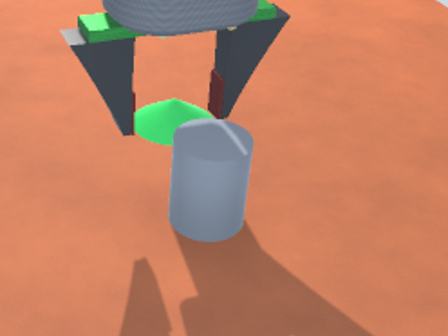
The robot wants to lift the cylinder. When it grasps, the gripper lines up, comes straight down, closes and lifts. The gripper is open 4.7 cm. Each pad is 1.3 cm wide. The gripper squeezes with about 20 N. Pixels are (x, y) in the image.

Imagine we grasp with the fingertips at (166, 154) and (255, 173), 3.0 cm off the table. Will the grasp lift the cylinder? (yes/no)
yes
